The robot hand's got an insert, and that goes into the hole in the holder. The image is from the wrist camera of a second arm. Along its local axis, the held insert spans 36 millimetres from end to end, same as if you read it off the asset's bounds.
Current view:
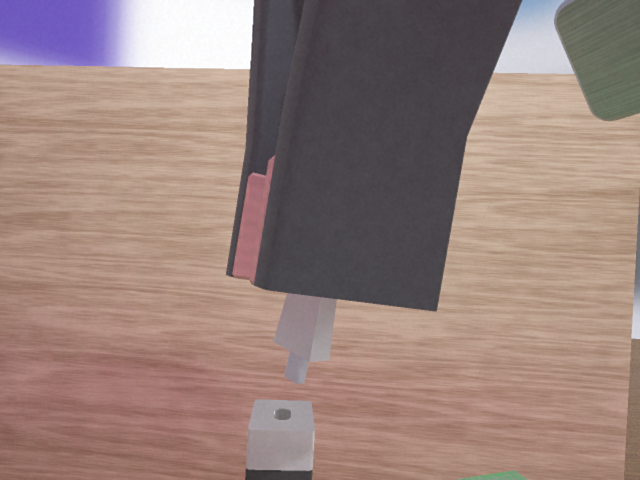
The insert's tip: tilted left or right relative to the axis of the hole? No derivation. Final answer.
Left
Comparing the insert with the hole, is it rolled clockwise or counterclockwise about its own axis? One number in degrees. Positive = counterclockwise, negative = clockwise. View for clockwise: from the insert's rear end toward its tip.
39
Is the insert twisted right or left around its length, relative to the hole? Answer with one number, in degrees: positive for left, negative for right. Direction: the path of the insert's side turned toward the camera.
-39
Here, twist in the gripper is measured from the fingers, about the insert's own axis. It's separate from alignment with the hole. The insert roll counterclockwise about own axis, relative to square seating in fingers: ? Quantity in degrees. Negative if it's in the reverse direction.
21
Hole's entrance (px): (282, 414)
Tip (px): (294, 379)
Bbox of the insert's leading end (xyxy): [284, 374, 304, 384]
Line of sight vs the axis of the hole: 67°
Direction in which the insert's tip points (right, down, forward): [-0.21, 0.98, 0.00]
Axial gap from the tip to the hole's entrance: 6 mm
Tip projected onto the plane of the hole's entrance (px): (292, 414)
